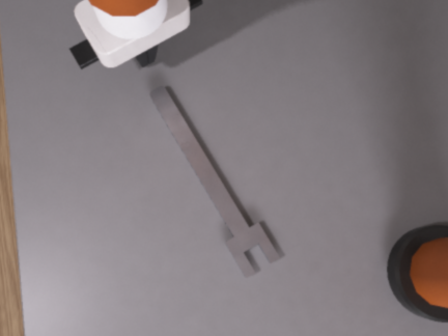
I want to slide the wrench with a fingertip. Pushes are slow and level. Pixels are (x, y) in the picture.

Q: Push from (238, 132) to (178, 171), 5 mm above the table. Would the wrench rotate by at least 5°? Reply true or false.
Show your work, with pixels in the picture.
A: In the picture, it goes mostly left.
The center of mass is at (212, 185).
The push's line passes above the center of mass.
Pushing left, above the center of mass, turns it counterclockwise.
Answer: true
